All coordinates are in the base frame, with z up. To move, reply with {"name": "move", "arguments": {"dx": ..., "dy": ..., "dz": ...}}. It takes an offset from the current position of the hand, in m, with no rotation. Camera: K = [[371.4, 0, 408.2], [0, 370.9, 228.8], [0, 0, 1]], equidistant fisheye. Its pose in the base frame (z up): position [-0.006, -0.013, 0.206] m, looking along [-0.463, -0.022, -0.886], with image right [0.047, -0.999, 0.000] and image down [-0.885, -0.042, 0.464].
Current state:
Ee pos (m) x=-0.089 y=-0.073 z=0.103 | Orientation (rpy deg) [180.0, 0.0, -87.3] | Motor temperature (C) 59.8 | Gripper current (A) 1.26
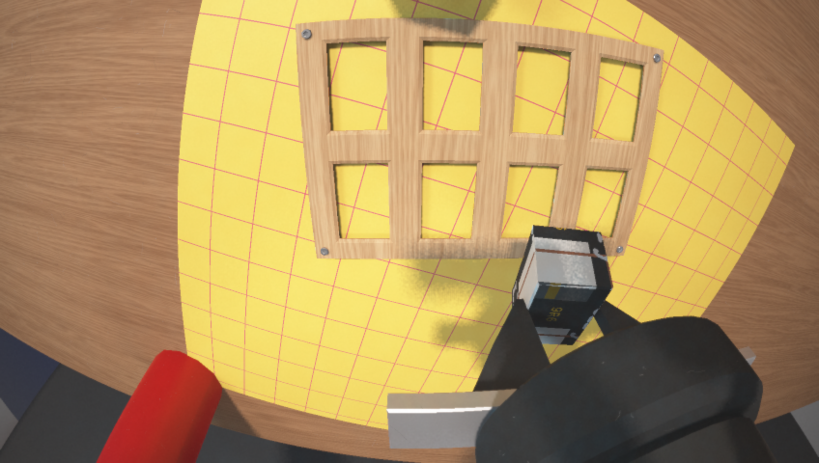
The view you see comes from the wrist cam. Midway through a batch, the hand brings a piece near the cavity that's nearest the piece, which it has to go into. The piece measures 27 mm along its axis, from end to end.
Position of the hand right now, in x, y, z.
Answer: x=-0.089 y=-0.073 z=0.103
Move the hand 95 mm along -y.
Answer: {"name": "move", "arguments": {"dx": 0.000, "dy": -0.095, "dz": 0.000}}
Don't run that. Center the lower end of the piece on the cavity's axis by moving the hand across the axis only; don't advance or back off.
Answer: {"name": "move", "arguments": {"dx": 0.002, "dy": -0.006, "dz": 0.000}}
